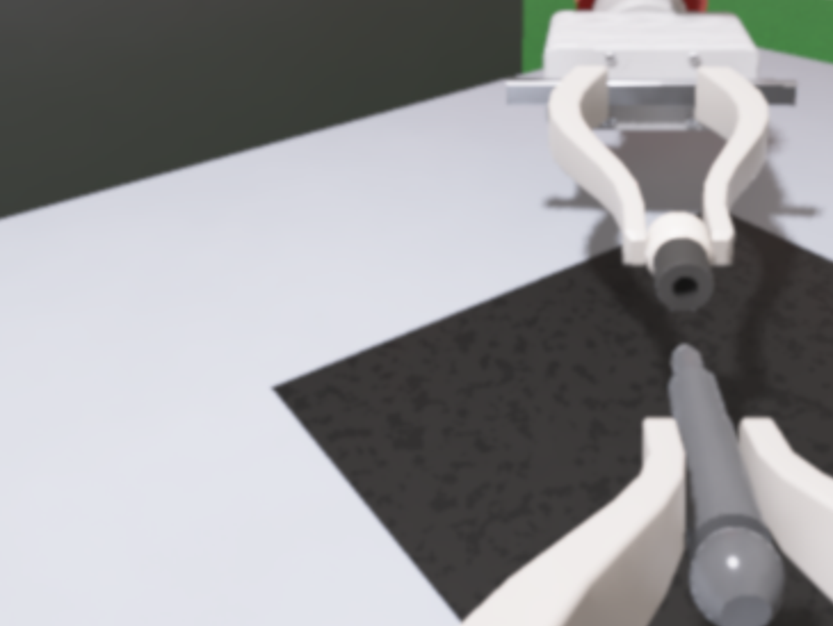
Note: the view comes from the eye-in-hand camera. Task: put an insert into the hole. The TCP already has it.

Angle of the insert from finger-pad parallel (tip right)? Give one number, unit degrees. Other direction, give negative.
-3
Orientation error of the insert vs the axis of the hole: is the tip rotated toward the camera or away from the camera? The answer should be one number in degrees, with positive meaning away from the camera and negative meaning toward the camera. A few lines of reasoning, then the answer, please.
If it were straight, the insert would be seen about 38° from end-on
It's seen about 36° from end-on
Its rear end leans 38 - 36 = 2° toward the camera, so its tip points away from the camera
=> 2
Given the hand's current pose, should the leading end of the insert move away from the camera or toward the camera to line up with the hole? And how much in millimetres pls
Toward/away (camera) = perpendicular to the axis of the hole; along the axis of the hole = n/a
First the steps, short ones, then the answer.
Tip at (684, 351), hole at (685, 287)
Gap along the axis ≈ 26.8 mm
Pushed straight in, it lands at (673, 282)
Its miss has a component of 6.6 px toward the camera
Scale that way ≈ 3.44 px/mm
Offset = 6.6 / 3.44 = 1.9 mm
=> away, 1.9 mm
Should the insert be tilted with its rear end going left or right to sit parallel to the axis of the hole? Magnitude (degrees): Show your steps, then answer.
Tip at (684, 351)
50 mm back along its center line: (728, 540)
If it were straight, that would be at (713, 549)
The difference has a component of 16.0 px right
At about 6.25 px/mm, that's 16.0 / 6.25 = 2.6 mm
Its rear end leans asin(2.6 / 50) = 3° that way, so its tip points left
=> left, 3 degrees
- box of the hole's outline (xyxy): [671, 276, 698, 299]
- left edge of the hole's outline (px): (671, 289)
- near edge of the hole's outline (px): (683, 276)
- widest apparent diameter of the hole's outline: 27 px
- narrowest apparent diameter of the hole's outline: 23 px
